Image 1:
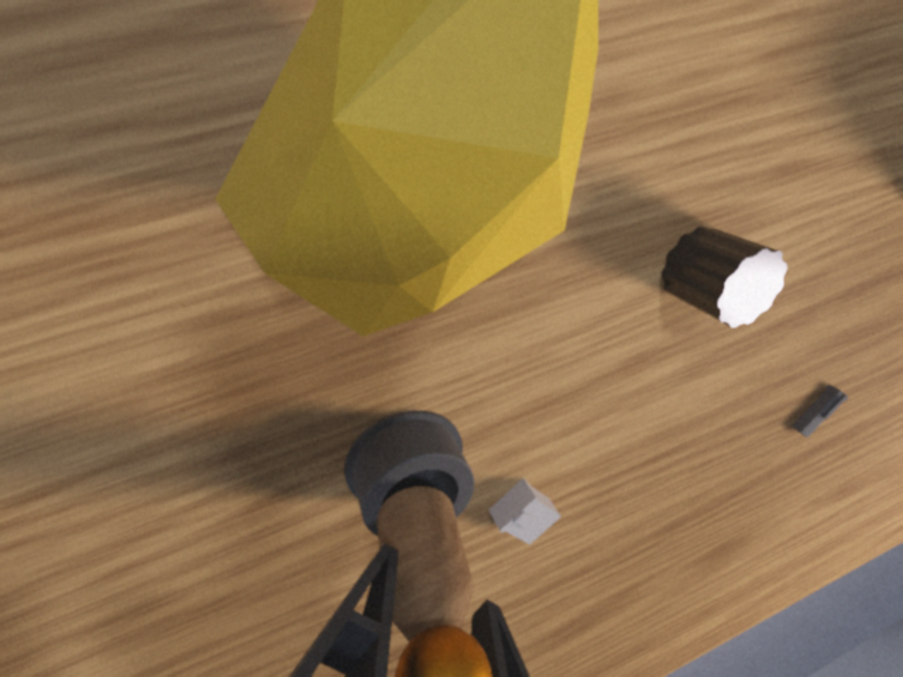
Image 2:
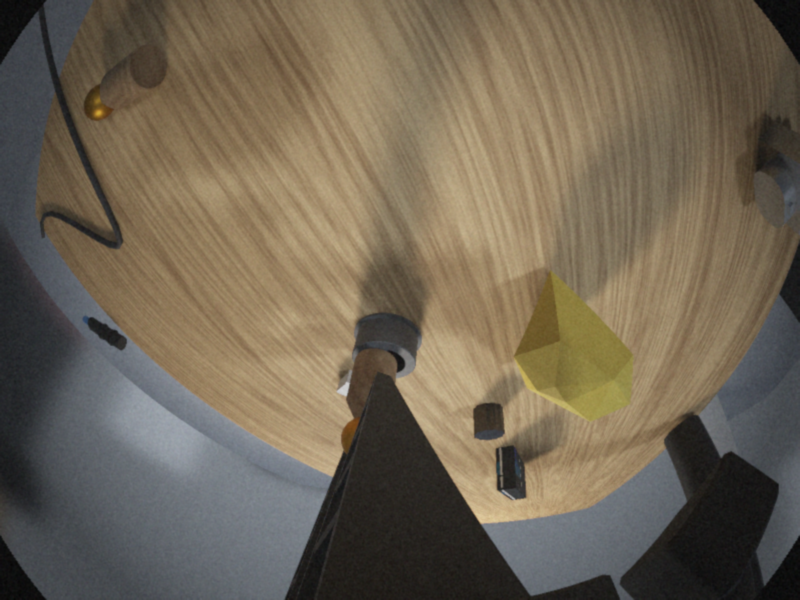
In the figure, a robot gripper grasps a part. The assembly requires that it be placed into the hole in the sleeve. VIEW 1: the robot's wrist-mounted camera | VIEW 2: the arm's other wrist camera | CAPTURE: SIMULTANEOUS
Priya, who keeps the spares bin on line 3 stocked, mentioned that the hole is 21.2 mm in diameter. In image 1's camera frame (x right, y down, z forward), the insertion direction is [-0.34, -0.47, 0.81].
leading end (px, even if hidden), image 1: (415, 515)
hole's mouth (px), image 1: (420, 500)
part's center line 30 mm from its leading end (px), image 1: (433, 624)
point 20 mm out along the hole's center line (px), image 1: (446, 566)
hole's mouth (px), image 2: (383, 362)
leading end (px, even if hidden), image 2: (375, 363)
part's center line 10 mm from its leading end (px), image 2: (373, 379)
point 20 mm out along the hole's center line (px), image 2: (376, 399)
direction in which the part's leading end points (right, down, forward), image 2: [0.04, -0.54, 0.84]
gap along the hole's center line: 1.9 mm
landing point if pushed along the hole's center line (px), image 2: (376, 360)
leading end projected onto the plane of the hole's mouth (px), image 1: (413, 510)
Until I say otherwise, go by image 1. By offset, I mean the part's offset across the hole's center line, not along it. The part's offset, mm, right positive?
-2.6 mm
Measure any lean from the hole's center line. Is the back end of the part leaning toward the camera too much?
Yes
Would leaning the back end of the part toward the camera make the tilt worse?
Yes
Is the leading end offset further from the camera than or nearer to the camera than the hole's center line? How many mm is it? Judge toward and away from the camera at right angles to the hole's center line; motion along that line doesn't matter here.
further, 2.4 mm
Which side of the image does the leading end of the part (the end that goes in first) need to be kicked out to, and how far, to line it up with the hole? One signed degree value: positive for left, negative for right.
7.5°
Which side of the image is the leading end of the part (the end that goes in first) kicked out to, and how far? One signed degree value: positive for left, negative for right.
-7.5°
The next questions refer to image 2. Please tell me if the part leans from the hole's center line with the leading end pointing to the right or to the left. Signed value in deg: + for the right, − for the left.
-1.9
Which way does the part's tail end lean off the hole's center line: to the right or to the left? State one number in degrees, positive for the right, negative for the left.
1.9
